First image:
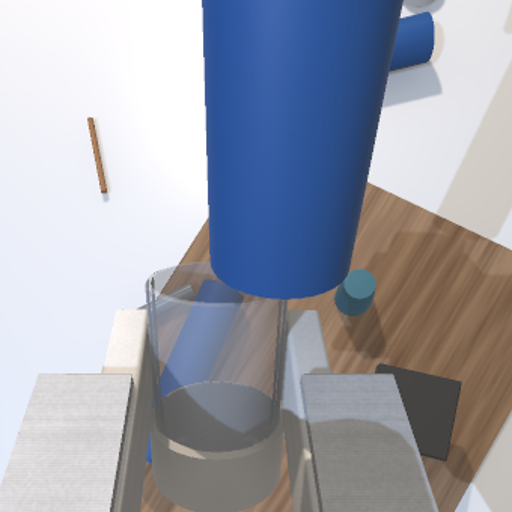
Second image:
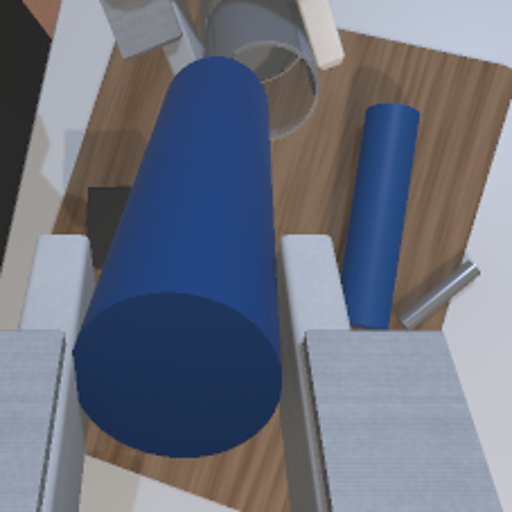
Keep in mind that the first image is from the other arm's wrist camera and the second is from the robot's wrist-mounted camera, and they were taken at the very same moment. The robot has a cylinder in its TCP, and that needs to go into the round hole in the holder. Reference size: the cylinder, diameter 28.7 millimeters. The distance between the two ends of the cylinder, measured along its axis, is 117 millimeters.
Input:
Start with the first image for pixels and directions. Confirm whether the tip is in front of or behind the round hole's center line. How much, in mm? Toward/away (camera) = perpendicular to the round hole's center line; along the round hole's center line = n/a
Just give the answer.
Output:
3.3 mm in front
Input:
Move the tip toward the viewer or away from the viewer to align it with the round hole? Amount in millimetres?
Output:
3.3 mm away
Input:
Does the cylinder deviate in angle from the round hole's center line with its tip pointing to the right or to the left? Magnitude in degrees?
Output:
0 degrees
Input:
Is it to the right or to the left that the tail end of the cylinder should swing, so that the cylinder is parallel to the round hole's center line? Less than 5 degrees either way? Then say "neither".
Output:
neither
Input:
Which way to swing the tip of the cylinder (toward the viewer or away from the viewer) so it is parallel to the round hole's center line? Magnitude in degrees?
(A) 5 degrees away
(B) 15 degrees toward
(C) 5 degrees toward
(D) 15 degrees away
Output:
B
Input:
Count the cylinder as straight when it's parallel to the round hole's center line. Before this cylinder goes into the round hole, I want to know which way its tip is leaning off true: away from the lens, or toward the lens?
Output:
Away from the lens
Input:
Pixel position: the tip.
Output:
[279, 259]
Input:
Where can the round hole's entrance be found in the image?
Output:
[217, 280]
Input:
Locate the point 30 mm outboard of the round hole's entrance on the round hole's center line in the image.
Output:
[217, 127]
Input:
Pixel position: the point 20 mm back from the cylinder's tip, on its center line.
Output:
[287, 160]
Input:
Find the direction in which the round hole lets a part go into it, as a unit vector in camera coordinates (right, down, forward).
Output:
[-0.01, 0.89, 0.46]
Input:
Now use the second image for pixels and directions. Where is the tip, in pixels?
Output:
[215, 110]
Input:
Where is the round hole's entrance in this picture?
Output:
[263, 95]
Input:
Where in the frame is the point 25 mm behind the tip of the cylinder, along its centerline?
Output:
[211, 142]
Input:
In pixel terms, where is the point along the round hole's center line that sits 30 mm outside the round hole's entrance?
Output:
[272, 159]
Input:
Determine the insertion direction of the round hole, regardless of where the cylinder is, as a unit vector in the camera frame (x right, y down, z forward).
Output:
[-0.01, -0.74, 0.68]
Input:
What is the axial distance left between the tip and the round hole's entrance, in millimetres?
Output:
5.7
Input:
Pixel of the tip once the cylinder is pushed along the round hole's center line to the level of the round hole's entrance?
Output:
[215, 99]
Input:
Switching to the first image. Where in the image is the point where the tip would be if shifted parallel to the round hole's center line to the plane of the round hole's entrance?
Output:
[277, 286]
